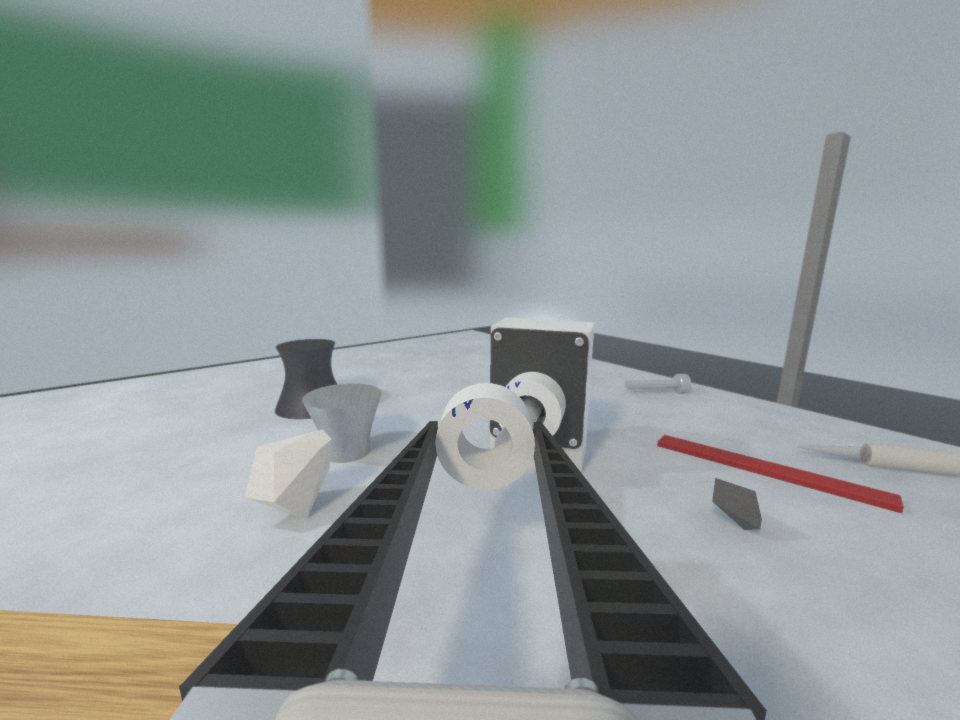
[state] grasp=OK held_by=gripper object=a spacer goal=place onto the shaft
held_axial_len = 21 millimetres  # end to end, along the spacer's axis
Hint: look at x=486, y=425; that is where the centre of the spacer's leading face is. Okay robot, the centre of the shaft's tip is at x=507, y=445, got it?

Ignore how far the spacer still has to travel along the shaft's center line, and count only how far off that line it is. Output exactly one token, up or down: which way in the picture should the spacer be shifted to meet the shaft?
down

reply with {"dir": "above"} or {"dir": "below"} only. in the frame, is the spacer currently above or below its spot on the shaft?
{"dir": "above"}

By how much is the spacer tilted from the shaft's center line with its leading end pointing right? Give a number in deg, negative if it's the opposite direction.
-16.0

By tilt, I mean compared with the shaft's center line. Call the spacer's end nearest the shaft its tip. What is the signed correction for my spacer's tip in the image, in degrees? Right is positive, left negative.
16.0°

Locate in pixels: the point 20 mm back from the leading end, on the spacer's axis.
x=485, y=444

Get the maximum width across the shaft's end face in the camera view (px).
28 px

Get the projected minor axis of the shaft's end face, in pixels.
24 px

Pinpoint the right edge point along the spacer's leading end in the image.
x=531, y=426

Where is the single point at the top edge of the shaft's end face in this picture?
x=507, y=432

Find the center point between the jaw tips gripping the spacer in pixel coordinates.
x=485, y=436

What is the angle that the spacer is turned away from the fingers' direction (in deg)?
0.0 degrees

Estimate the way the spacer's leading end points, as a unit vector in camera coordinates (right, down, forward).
[0.04, -0.23, 0.97]

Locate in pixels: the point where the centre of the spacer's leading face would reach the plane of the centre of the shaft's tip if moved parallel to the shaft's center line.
x=498, y=409
